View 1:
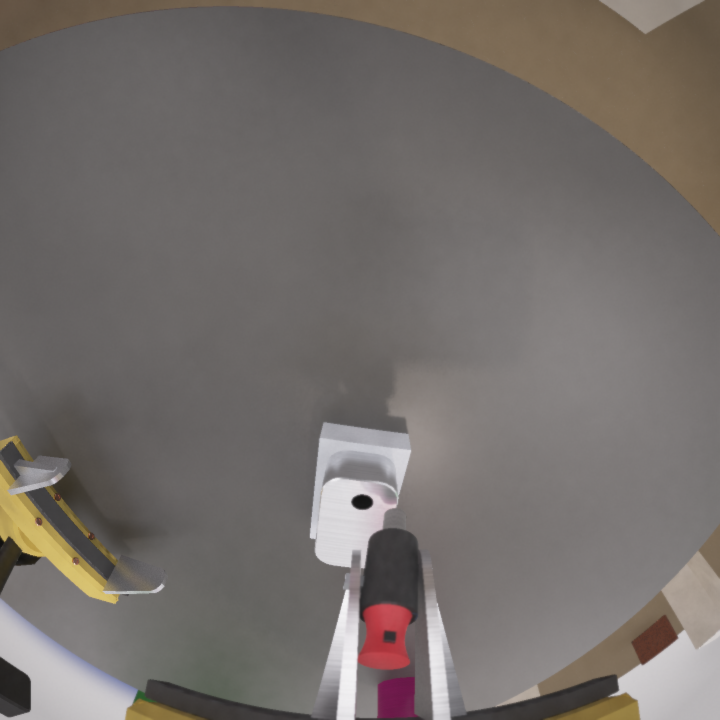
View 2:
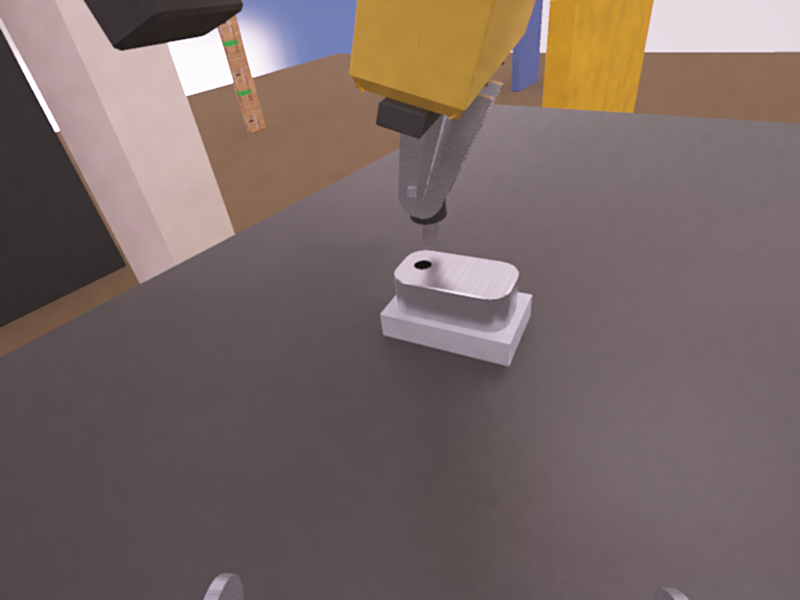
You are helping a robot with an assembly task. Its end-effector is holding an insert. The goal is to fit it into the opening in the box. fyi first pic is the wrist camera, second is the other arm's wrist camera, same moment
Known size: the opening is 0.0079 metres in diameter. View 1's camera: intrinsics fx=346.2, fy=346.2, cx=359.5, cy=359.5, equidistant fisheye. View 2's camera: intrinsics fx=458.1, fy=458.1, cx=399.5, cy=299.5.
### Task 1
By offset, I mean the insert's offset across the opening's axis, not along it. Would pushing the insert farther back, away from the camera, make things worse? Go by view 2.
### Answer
Yes
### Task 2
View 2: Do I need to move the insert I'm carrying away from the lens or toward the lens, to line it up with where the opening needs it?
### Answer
I need to move it toward the lens.
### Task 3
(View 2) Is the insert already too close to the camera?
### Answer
No
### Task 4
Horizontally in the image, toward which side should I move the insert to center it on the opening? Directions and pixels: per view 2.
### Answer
The left.
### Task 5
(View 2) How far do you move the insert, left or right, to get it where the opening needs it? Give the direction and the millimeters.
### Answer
4.4 mm left
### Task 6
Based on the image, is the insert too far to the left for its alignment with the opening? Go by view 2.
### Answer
No
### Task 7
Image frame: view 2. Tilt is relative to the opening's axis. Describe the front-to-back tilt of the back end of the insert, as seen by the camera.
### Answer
Leaning toward the camera
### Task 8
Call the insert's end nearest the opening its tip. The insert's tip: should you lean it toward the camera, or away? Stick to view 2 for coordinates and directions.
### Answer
toward
